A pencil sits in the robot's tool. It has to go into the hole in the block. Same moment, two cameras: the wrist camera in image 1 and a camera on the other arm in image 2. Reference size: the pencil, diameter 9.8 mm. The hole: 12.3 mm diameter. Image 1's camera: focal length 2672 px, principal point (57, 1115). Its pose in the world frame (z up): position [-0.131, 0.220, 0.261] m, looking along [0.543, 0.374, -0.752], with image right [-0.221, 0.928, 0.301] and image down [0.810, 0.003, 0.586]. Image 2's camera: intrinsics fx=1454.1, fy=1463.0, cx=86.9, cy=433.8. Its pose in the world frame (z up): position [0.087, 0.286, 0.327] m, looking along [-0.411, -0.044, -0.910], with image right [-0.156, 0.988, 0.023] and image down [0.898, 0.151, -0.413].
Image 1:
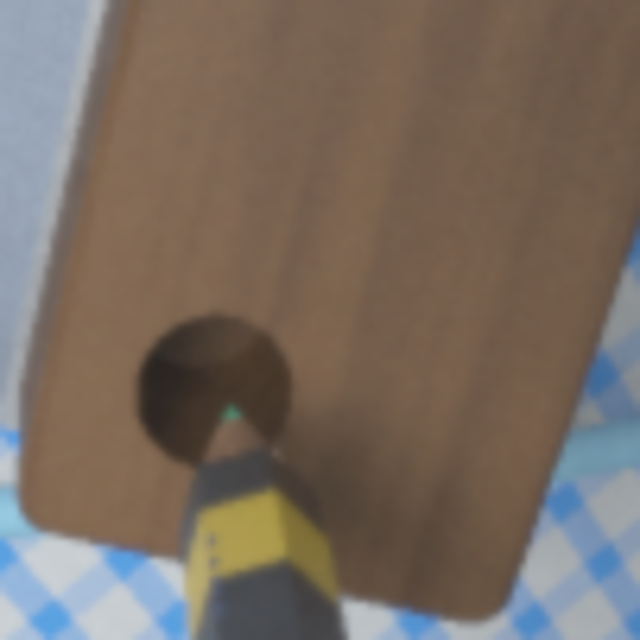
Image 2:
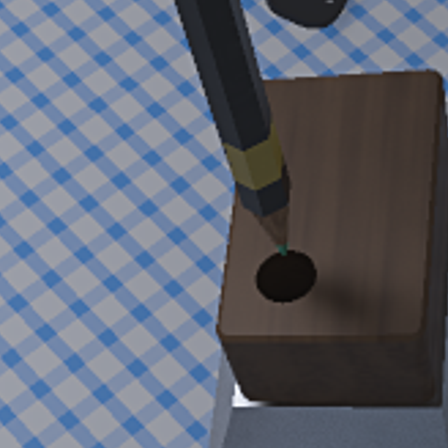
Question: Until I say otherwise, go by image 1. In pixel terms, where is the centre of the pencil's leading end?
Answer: (231, 415)
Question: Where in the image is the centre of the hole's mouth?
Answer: (213, 393)
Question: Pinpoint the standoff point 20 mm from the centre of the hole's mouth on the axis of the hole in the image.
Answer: (227, 487)
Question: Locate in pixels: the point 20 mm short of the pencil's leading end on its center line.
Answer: (247, 514)
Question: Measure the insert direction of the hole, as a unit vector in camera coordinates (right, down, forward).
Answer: [0.00, -0.56, 0.83]
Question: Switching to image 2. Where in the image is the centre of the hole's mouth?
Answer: (286, 276)
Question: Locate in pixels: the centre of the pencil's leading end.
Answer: (284, 254)
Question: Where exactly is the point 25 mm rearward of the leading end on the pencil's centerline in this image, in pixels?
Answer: (261, 178)
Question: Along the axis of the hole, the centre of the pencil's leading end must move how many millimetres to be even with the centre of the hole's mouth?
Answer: 7 mm
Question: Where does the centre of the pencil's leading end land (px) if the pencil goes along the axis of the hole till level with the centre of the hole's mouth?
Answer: (290, 272)
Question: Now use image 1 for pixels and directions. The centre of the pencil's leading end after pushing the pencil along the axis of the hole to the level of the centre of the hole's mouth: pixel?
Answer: (226, 385)
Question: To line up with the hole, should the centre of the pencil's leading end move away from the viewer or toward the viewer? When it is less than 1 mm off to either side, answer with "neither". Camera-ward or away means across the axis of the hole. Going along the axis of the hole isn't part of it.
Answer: neither
